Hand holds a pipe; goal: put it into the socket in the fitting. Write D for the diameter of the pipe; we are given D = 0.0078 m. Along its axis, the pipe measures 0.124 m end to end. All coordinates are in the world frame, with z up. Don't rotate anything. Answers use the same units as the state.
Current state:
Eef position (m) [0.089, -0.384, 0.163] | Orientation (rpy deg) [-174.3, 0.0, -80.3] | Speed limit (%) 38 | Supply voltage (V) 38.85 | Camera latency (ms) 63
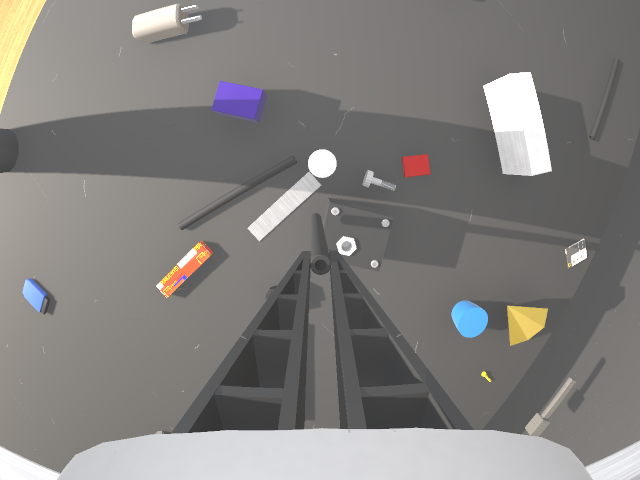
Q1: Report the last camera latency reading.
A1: 63 ms
